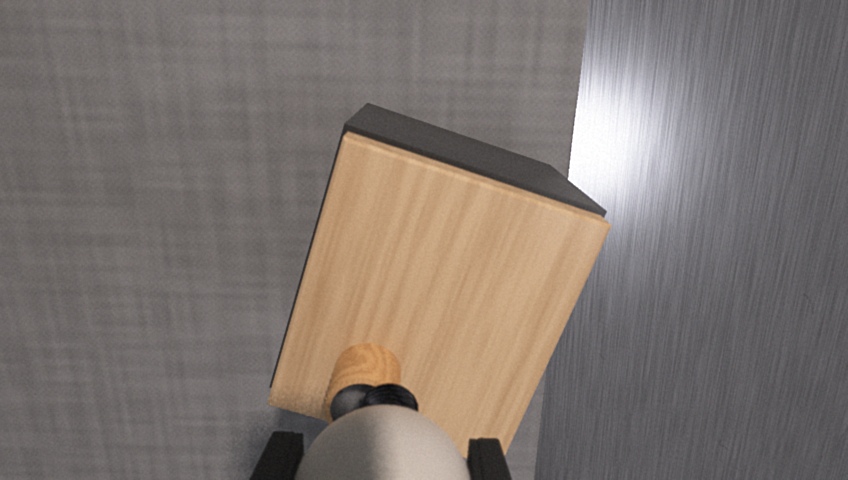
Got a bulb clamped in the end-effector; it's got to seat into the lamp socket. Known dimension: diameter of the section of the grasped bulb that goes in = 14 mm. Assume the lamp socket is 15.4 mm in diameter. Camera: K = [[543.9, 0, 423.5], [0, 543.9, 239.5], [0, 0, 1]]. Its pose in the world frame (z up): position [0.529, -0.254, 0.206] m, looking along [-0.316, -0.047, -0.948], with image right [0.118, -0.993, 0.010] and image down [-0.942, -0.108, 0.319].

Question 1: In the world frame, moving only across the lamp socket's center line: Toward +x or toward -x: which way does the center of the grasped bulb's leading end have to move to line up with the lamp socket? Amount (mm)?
-x, 4.2 mm

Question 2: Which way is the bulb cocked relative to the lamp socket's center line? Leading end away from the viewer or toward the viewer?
Away

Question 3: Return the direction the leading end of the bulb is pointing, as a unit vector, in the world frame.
[-0.14, 0.00, -0.99]

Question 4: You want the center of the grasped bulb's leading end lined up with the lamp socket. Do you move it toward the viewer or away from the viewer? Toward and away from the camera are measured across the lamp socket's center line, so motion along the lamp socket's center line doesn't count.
Away

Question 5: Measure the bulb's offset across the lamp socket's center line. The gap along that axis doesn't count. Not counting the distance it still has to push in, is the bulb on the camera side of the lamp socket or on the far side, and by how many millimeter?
On the camera side, 4.3 mm.

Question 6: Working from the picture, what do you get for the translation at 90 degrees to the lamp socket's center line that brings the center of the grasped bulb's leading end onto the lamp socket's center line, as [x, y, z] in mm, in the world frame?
[-4.2, 6.5, 0.0]

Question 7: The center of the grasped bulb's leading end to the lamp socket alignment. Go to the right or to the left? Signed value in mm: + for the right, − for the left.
-6.5

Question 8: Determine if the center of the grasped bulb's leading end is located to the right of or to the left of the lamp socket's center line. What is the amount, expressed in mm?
Right, 6.5 mm

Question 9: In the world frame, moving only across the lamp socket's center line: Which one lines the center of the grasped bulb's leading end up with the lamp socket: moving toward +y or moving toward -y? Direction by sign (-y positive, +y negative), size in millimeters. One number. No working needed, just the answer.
-6.5

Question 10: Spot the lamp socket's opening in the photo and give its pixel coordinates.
(361, 410)

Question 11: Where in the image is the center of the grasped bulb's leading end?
(389, 409)

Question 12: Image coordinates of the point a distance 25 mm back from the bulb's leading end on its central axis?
(384, 473)

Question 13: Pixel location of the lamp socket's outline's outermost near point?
(364, 383)

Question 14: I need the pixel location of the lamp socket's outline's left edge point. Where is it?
(330, 407)

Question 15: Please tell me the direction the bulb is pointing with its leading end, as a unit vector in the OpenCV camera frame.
[-0.03, -0.19, 0.98]

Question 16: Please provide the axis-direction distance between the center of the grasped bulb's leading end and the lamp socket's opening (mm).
4.1 mm

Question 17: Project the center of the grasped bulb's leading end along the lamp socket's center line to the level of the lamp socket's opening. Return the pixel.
(390, 398)
